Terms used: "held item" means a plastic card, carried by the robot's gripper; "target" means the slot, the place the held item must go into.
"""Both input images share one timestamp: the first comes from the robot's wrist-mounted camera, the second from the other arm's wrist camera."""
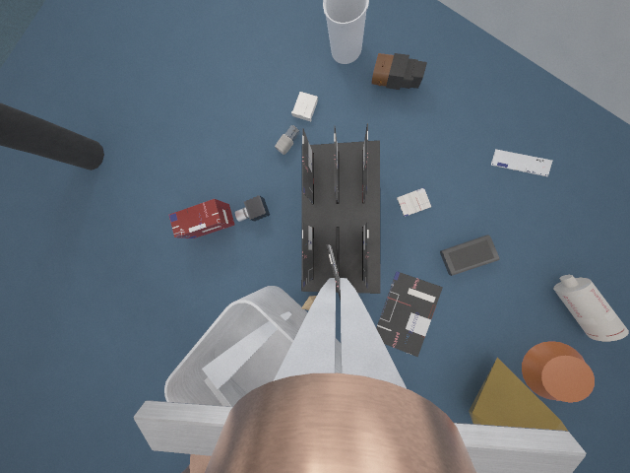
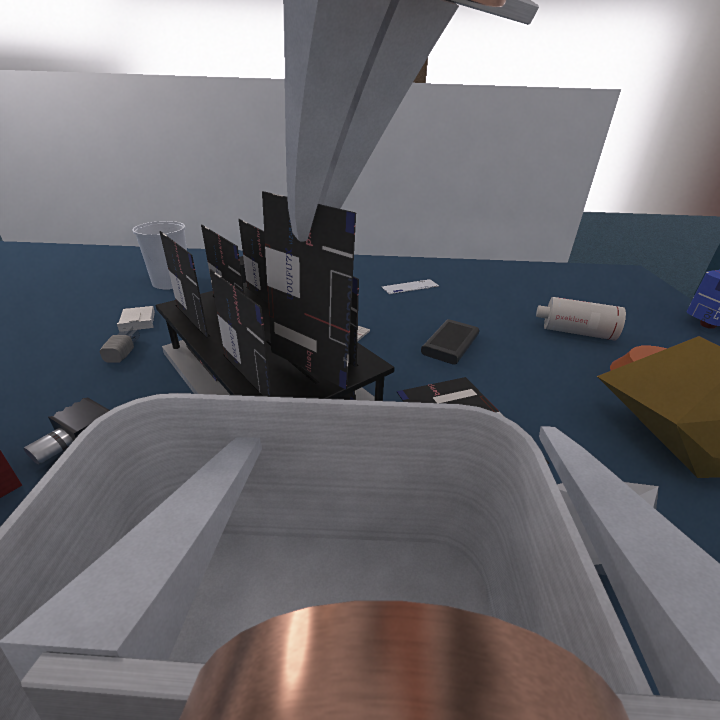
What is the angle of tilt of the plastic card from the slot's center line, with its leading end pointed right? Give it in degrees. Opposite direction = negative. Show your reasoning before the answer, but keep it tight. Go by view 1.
Leading end at (337, 271)
50 mm back along its center line: (337, 277)
If it were straight, that would be at (334, 277)
The difference has a component of 2.8 px right
At about 1.24 px/mm, that's 2.8 / 1.24 = 2.3 mm
Its back end leans asin(2.3 / 50) = 3° that way, so its leading end points left
Answer: -3
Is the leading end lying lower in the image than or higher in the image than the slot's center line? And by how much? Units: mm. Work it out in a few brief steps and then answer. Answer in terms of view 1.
Leading end at (337, 271), slot at (337, 253)
Gap along the axis ≈ 3.6 mm
Pushed straight in, it lands at (337, 271)
Its miss has a component of 17.6 px down in the image
Scale that way ≈ 0.96 px/mm
Offset = 17.6 / 0.96 = 18.3 mm
Answer: Lower, 18.3 mm
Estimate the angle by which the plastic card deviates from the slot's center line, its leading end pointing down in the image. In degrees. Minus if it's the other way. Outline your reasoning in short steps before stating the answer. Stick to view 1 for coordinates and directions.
Leading end at (337, 271)
50 mm back along its center line: (337, 277)
If it were straight, that would be at (334, 277)
The difference has a component of 0.2 px up in the image
At about 1.24 px/mm, that's 0.2 / 1.24 = 0.2 mm
Its back end leans asin(0.2 / 50) = 0° that way
Answer: 0
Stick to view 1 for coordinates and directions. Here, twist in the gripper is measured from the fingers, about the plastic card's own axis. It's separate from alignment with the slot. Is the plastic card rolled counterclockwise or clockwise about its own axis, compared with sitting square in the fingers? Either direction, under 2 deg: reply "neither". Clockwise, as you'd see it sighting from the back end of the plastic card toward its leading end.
Counterclockwise
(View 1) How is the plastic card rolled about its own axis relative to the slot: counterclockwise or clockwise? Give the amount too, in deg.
Counterclockwise, 14 deg
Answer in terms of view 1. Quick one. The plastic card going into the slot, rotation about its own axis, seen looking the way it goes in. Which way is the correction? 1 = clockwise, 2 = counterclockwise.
1
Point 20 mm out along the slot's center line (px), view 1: (336, 253)
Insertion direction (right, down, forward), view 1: [0.14, 0.02, 0.99]
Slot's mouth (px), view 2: (289, 359)
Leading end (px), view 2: (306, 369)
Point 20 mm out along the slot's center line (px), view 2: (287, 329)
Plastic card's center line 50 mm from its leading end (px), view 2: (306, 280)
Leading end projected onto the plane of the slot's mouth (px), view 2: (307, 375)
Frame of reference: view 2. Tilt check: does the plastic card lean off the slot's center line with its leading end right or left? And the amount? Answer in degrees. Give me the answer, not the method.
Left, 2 deg
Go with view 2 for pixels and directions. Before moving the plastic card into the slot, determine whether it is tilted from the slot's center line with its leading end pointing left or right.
Left
